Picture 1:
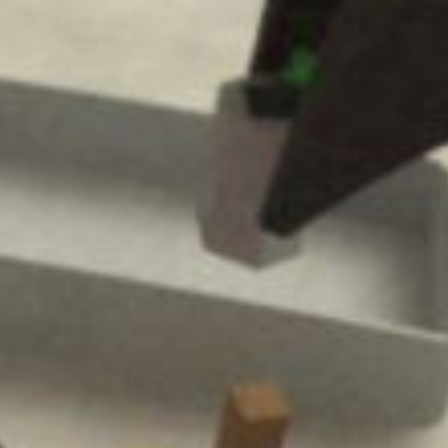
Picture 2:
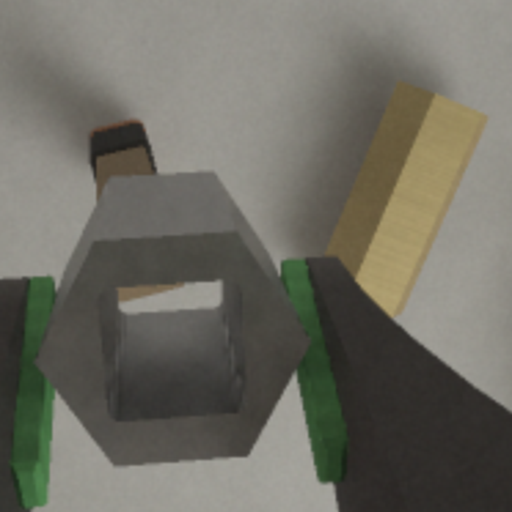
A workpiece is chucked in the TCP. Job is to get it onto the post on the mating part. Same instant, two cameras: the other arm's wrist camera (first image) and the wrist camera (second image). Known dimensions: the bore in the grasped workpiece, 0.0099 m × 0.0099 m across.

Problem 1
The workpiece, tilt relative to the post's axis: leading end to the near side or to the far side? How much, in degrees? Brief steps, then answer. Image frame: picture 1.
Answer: Leading end at (247,236)
20 mm back along its center line: (268,138)
If it were straight, that would be at (268,134)
The difference has a component of 3.1 px to the near side
At about 2.93 px/mm, that's 3.1 / 2.93 = 1.1 mm
Its rear end leans asin(1.1 / 20) = 3° that way, so its leading end points to the far side
So: Far side, 3°
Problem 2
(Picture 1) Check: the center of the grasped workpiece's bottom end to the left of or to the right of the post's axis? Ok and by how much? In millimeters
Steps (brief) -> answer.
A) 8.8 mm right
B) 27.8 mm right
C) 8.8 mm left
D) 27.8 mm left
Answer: Leading end at (247,236), post at (260,400)
Gap along the axis ≈ 34.7 mm
Pushed straight on, it lands at (213,392)
Its miss has a component of 47.9 px left
Scale that way ≈ 5.42 px/mm
Offset = 47.9 / 5.42 = 8.8 mm
So: C
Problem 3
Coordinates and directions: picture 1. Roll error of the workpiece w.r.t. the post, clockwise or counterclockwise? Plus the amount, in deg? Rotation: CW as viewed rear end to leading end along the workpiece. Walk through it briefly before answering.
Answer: Across its leading end, its midline runs from (199,234) to (294,239)
Matched to the post, that would run from (201,239) to (292,233)
So it's rolled about 10° clockwise
So: Clockwise, 10°
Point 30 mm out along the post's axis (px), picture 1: (293,267)
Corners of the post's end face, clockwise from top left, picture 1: (228,385), (275,382), (292,415), (245,419)
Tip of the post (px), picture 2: (141,261)
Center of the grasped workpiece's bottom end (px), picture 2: (167,260)
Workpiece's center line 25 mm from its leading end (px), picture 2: (173,344)
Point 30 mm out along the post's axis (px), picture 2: (155,334)
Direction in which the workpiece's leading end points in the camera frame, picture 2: [-0.07, -0.26, 0.96]
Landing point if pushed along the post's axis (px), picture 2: (148,193)
